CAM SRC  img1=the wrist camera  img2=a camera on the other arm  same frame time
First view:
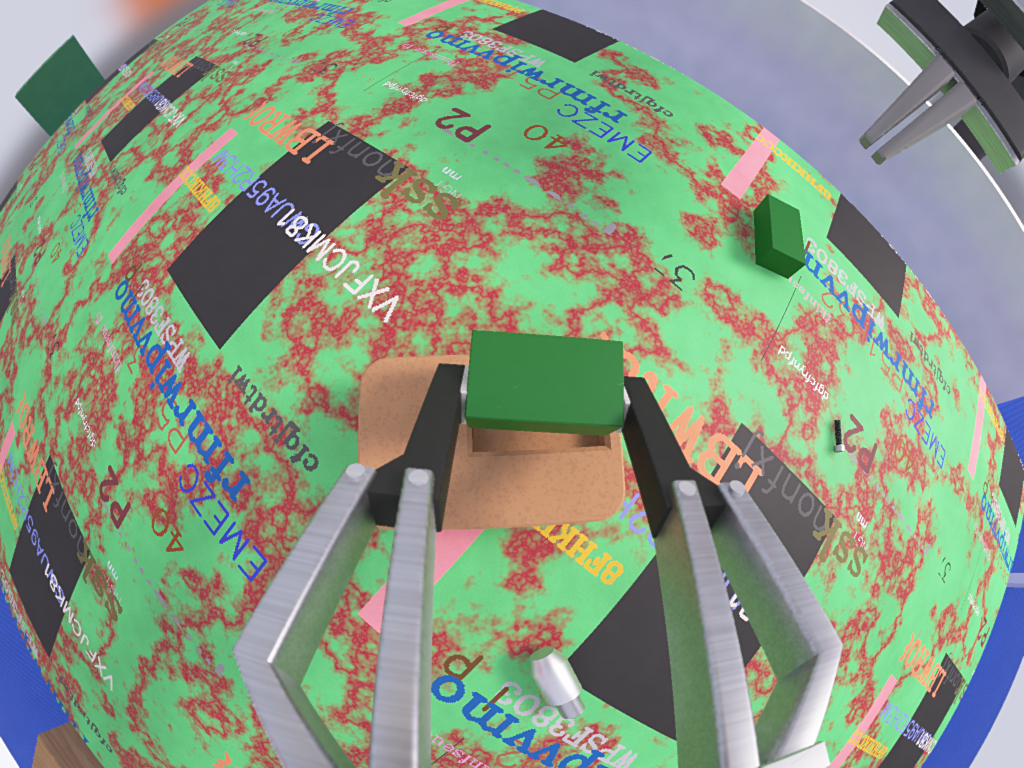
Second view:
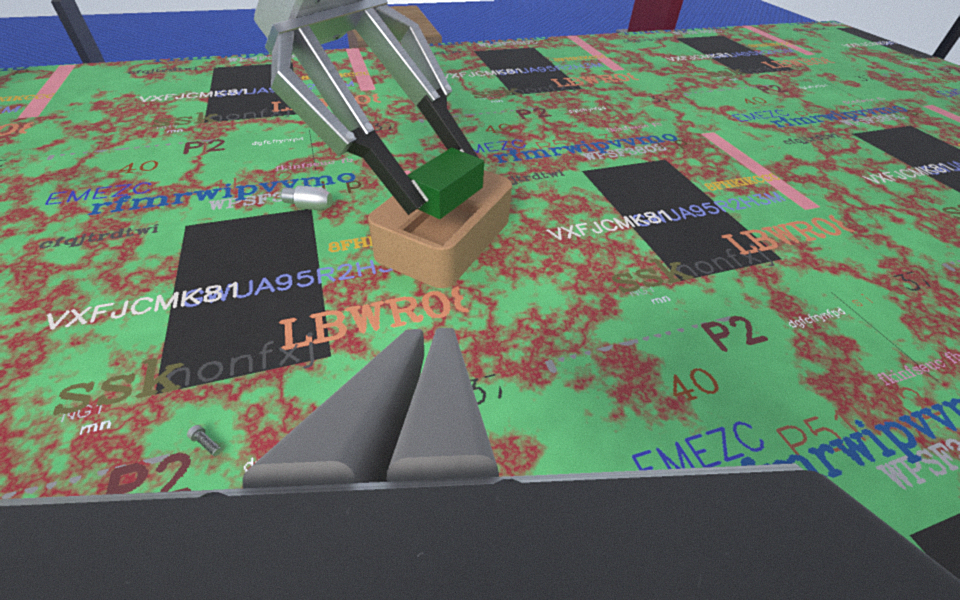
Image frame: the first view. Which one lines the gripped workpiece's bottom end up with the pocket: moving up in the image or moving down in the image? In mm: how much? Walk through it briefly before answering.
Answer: Leading end at (540,393), pocket at (538,408)
Gap along the axis ≈ 16.9 mm
Pushed straight in, it lands at (535,402)
Its miss has a component of 5.7 px up in the image
Scale that way ≈ 2.45 px/mm
Offset = 5.7 / 2.45 = 2.3 mm
Answer: Down, 2.3 mm

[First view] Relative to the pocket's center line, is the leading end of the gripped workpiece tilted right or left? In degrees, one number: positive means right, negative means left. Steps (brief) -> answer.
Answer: Leading end at (540,393)
20 mm back along its center line: (547,379)
If it were straight, that would be at (547,379)
The difference has a component of 0.0 px right
At about 3.16 px/mm, that's 0.0 / 3.16 = 0.0 mm
Its back end leans asin(0.0 / 20) = 0° that way
Answer: 0

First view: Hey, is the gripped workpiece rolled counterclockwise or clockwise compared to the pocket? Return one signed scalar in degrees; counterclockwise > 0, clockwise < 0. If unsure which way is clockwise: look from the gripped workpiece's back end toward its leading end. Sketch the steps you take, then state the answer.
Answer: Across its leading end, its midline runs from (472,389) to (605,397)
Matched to the pocket, that would run from (472,395) to (604,390)
So it's rolled about 6° clockwise
Answer: -6

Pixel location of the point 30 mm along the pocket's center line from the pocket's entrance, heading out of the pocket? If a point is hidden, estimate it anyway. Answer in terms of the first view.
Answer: (547,391)

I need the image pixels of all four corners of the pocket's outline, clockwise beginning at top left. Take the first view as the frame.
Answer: (470,371), (599,367), (606,445), (472,451)

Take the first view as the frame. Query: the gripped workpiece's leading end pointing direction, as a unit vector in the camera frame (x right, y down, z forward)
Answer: [-0.04, 0.25, 0.97]

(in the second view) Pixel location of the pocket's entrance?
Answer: (442,216)

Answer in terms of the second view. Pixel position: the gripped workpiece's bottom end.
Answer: (446,196)

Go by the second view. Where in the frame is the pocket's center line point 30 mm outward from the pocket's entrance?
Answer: (442,179)

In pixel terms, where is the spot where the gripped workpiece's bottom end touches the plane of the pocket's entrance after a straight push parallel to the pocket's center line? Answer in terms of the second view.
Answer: (446,216)

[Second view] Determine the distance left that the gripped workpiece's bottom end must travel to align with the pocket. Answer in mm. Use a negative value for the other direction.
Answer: +2.5

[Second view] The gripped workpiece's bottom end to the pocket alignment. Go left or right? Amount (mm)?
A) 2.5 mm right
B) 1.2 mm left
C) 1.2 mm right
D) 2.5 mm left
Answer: D
